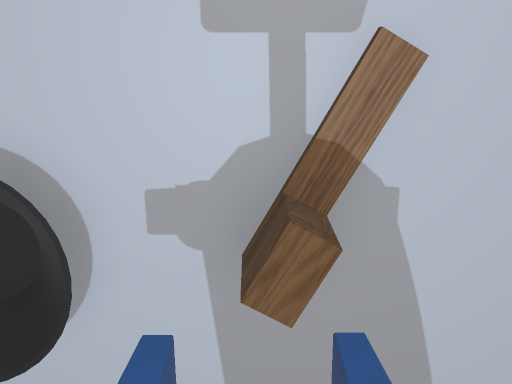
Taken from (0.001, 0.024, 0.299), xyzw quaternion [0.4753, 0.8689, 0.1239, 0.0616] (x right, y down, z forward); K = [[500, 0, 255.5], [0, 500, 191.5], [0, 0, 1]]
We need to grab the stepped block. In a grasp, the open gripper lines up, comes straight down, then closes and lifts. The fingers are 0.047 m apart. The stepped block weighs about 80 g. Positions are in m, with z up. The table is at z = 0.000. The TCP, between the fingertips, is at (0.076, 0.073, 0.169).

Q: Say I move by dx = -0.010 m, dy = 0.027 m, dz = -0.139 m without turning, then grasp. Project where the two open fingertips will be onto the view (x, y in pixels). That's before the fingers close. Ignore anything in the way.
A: (259, 223) and (342, 223)

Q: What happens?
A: It's held firmly, and lifts cleanly.

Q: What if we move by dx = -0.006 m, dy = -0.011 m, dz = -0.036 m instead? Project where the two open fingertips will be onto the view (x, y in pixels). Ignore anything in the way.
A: (171, 275) and (301, 273)

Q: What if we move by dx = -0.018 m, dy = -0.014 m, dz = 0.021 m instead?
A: (152, 331) and (343, 329)
